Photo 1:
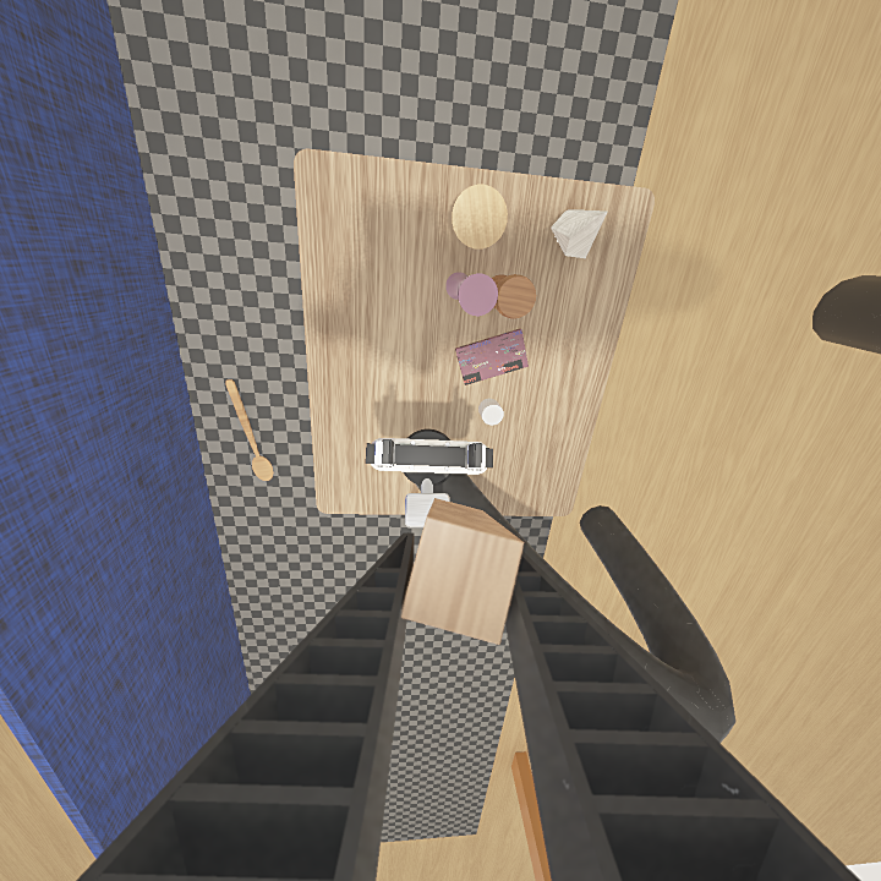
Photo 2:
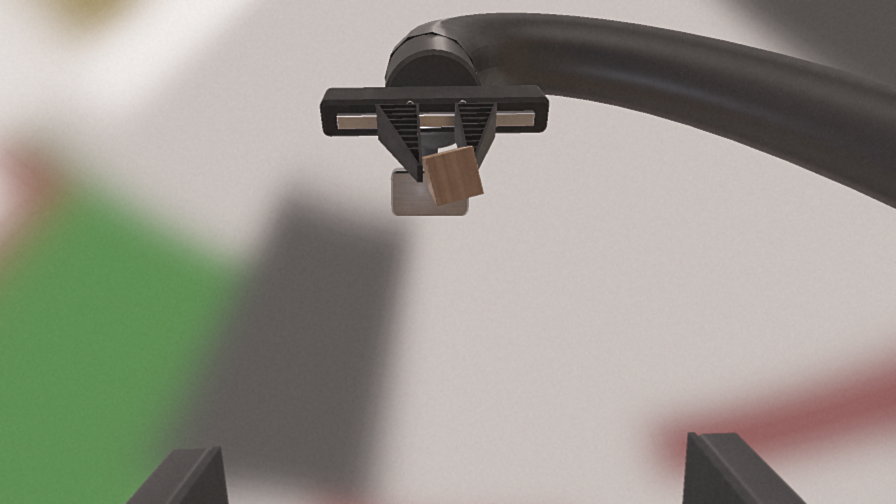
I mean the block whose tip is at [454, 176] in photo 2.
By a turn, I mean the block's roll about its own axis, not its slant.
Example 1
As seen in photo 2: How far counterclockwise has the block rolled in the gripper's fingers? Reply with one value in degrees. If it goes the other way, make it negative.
+13

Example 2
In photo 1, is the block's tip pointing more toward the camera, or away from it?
away

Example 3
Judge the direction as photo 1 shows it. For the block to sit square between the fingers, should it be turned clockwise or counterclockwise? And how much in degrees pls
13° counterclockwise
